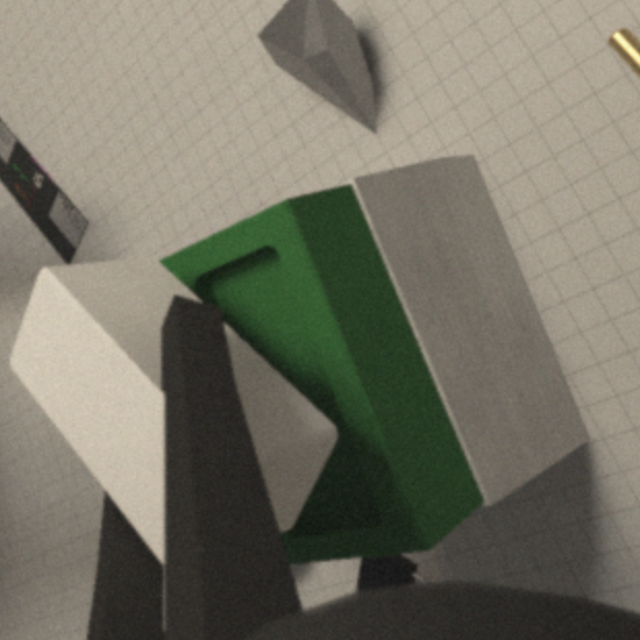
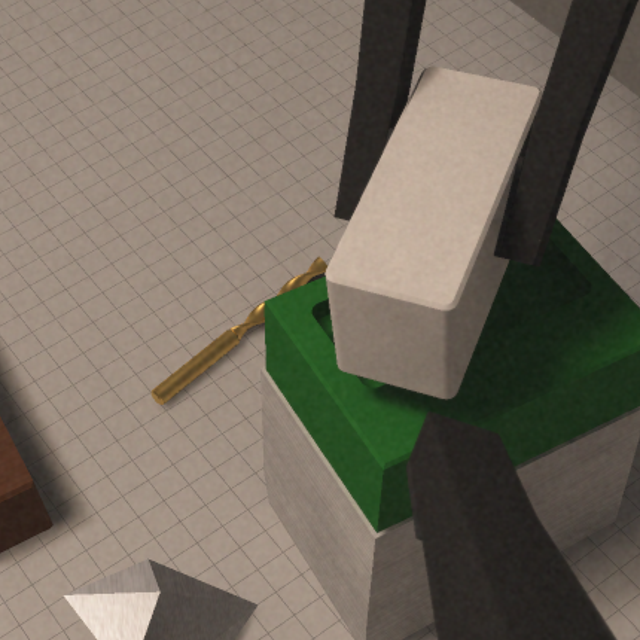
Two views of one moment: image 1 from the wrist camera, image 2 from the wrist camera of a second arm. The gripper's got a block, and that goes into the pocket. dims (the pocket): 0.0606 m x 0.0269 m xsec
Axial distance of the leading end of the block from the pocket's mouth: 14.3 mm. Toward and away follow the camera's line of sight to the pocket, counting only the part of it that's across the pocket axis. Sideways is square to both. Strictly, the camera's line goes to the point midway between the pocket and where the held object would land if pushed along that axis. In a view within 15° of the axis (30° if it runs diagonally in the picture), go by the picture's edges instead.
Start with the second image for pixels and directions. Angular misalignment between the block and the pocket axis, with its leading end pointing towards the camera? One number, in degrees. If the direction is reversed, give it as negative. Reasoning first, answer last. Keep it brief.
Leading end at (440,277)
30 mm back along its center line: (438,180)
If it were straight, that would be at (454,172)
The difference has a component of 8.7 px towards the camera
At about 3.56 px/mm, that's 8.7 / 3.56 = 2.4 mm
Its rear end leans asin(2.4 / 30) = 5° that way, so its leading end points away from the camera
Answer: -5

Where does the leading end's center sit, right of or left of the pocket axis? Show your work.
Leading end at (440,277), pocket at (453,298)
Gap along the axis ≈ 14.3 mm
Pushed straight in, it lands at (434,320)
Its miss has a component of 16.0 px left
Scale that way ≈ 4.48 px/mm
Offset = 16.0 / 4.48 = 3.6 mm
Answer: Left

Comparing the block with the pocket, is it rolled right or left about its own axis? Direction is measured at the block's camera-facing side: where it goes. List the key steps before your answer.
Across its leading end, its midline runs from (387,264) to (494,290)
Matched to the pocket, that would run from (410,241) to (471,315)
So it's rolled about 39° right
Answer: Right

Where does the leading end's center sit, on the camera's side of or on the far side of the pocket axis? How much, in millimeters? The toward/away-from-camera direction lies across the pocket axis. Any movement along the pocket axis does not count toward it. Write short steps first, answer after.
The second image: leading end at (440,277), pocket at (453,298)
The first image: leading end at (216,382), pocket at (281,392)
Let g be the gap along the axis, d the offset away from the second image's camera, and s the offset to the right in the second image
s ≈ -3.6 mm
In the second image it looks 4.1 mm out along the axis: 0.67 g + 0.74 d + 0.01 s = 4.1
In the first image it looks 11.3 mm out along the axis: 0.67 g - 0.51 d + 0.54 s = 11.3
Solving: g = 14.2 mm, d = -7.3 mm
Answer: 7.3 mm to the camera's side

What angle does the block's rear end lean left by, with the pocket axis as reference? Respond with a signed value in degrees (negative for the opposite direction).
5

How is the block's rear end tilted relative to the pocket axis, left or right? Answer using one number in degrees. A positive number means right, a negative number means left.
-5
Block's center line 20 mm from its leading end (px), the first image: (144,399)
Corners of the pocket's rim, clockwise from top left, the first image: (191,278), (274,241), (386,526), (288,538)
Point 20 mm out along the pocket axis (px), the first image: (221,421)
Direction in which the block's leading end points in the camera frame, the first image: [0.74, 0.01, 0.68]
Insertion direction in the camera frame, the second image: [-0.02, 0.60, 0.80]
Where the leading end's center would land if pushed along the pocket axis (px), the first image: (257,363)
